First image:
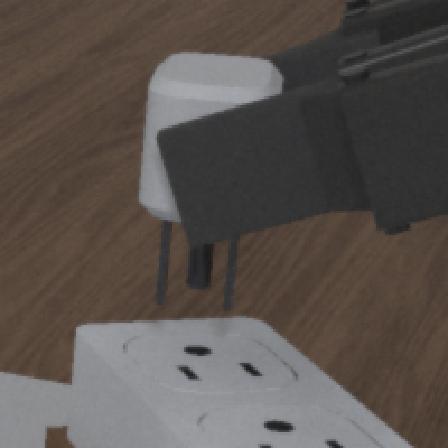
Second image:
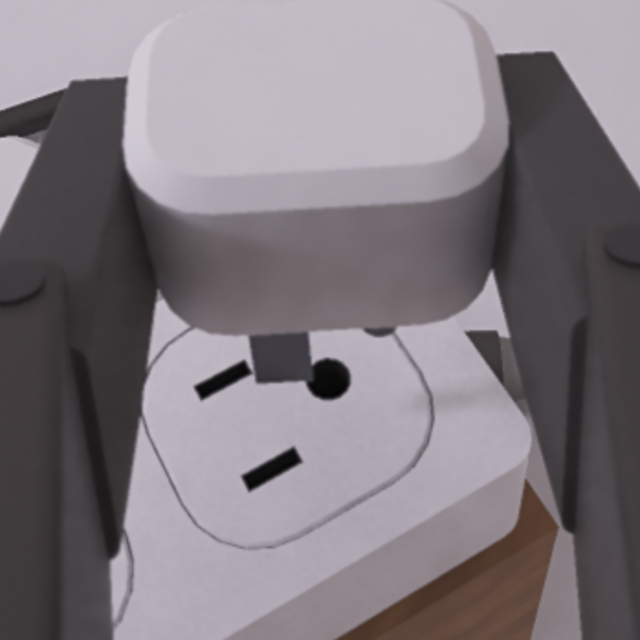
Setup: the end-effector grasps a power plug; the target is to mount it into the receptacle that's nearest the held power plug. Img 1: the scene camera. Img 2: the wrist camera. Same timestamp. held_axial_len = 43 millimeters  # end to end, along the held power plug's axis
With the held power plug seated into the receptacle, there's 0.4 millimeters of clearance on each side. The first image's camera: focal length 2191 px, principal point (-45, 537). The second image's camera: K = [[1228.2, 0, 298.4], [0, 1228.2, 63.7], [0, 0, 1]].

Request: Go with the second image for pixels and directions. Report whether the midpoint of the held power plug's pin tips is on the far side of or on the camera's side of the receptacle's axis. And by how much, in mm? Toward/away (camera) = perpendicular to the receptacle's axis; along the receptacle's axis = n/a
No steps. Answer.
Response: Far side, 3.6 mm
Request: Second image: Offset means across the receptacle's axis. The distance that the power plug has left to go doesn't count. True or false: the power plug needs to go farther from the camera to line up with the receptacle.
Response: False
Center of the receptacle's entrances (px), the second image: (285, 402)
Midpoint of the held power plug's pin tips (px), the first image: (195, 295)
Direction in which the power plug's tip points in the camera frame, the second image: [0.05, 0.65, 0.76]
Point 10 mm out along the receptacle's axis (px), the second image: (278, 364)
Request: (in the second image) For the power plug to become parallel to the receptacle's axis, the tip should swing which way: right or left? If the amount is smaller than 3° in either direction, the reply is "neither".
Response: neither
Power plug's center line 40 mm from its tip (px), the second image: (314, 103)
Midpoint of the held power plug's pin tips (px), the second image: (327, 323)
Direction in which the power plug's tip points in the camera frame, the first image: [-0.05, 0.91, 0.40]
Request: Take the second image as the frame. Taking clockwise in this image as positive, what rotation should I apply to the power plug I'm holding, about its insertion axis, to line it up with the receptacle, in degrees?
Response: -26°
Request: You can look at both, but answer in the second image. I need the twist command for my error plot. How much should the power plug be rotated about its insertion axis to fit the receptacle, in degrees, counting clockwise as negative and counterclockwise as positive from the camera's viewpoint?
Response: 26°
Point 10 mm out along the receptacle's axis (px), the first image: (214, 311)
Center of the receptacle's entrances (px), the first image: (209, 361)
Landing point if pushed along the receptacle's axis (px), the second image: (332, 366)
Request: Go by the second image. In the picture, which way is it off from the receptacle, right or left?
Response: right
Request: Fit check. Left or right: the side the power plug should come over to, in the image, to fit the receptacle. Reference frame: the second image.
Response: Left
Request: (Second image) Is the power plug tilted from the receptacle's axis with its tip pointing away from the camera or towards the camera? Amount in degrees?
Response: 0°
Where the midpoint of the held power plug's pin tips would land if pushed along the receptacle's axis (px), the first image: (190, 348)
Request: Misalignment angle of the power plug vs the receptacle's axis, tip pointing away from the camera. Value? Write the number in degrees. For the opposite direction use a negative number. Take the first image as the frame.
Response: -1
